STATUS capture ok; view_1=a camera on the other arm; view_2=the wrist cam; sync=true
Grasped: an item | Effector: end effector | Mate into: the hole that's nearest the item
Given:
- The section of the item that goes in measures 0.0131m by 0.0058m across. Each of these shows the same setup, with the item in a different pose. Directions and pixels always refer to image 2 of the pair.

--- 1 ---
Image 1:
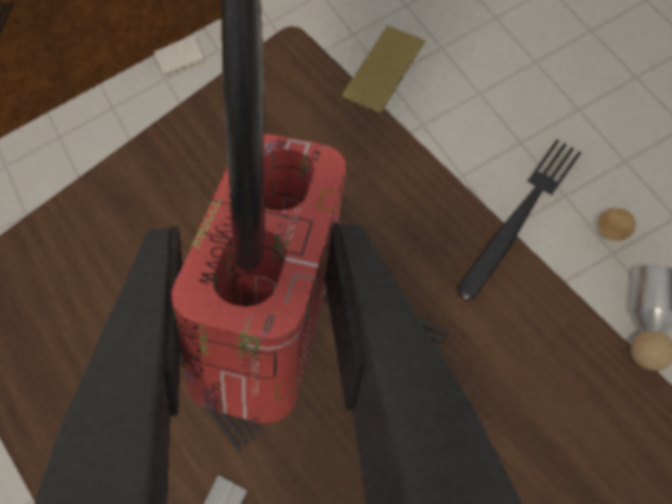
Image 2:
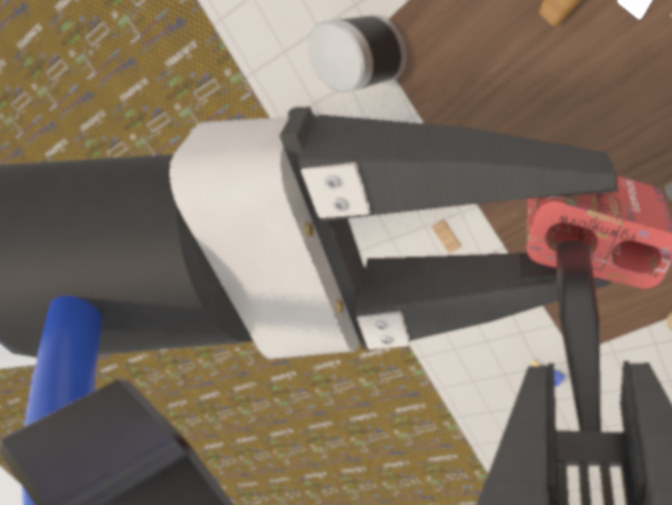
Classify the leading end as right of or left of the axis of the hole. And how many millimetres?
0.1 mm right

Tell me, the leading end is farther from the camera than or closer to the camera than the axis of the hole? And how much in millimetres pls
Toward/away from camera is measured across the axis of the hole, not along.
0.0 mm

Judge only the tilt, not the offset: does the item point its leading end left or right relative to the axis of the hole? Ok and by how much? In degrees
1° left

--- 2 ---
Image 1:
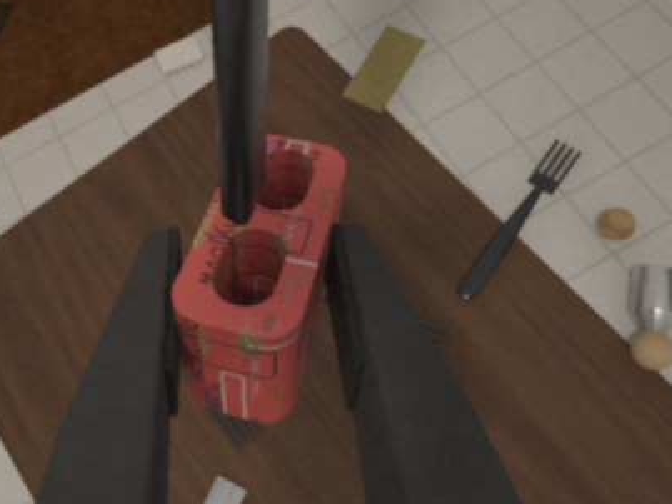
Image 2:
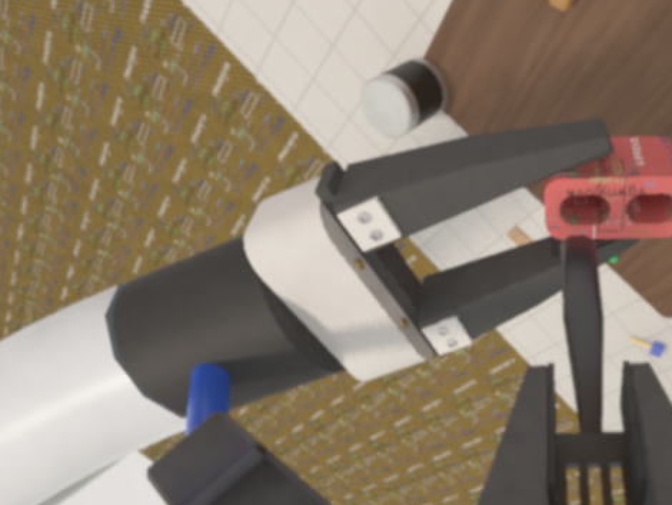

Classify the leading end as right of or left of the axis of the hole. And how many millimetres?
3.6 mm left

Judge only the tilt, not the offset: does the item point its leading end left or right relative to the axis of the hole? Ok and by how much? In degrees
0°

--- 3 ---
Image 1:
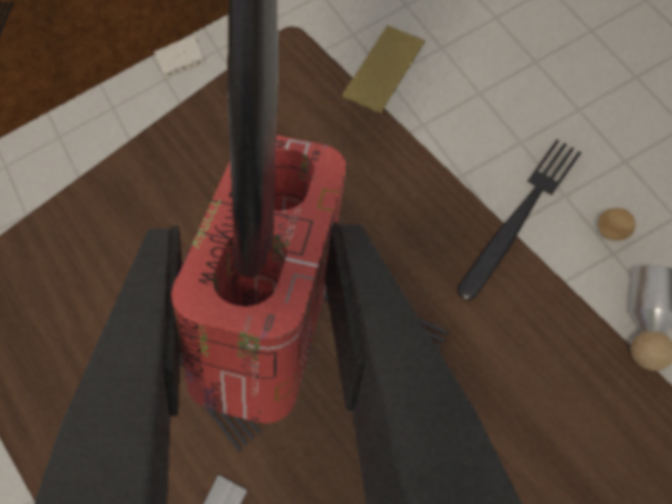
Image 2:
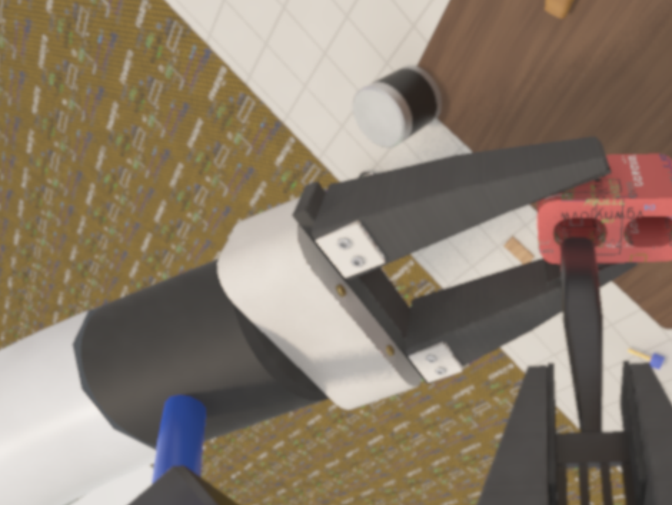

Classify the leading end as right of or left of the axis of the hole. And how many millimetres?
1.3 mm left

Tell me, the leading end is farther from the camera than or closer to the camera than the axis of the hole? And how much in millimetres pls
1.2 mm farther

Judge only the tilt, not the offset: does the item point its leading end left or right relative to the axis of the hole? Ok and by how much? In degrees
0°
